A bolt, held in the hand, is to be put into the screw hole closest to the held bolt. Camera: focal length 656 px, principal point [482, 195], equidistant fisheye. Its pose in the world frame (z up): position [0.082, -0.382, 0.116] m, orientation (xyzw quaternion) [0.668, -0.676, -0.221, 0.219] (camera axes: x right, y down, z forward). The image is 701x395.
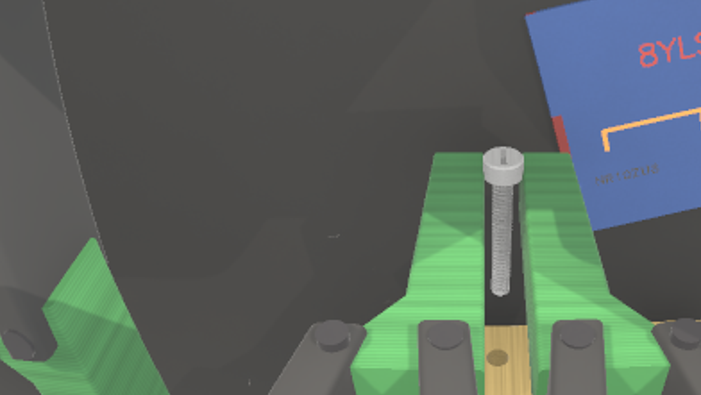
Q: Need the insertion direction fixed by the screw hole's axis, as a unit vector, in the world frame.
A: [-1.00, 0.00, 0.00]

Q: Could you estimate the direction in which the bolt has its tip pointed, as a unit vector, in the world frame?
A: [-1.00, 0.01, 0.00]

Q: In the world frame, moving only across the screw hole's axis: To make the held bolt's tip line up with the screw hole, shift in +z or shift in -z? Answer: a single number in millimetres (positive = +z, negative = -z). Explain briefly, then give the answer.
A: Move right ≈ -0.5 mm, along [0.00, -1.00, 0.02]
Move away from the camera ≈ 0.1 mm, along [0.00, -0.02, -1.00]
z: -0.5 × 0.02 + 0.1 × -1.0 = -0.1 mm
=> -0.1

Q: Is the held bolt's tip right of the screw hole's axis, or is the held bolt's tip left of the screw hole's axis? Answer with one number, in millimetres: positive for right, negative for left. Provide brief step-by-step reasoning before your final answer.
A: Tip at [500, 289], screw hole at [497, 357]
Gap along the axis ≈ 23.0 mm
Pushed straight in, it lands at [499, 358]
Its miss has a component of 2.2 px right
Scale that way ≈ 4.21 px/mm
Offset = 2.2 / 4.21 = 0.5 mm
=> 0.5

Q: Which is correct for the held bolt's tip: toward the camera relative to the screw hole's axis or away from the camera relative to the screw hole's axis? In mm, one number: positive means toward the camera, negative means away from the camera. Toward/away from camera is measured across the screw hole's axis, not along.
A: 0.1

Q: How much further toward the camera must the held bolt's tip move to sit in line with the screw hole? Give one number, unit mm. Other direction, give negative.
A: -0.1

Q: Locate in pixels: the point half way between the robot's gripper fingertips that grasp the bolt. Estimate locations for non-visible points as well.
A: [501, 182]

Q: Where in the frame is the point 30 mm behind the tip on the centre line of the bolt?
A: [503, 173]

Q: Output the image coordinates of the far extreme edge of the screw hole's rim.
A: [497, 349]

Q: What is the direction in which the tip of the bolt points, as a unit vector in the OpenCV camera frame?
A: [0.00, 0.81, 0.59]

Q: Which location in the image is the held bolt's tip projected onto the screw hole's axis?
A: [497, 289]
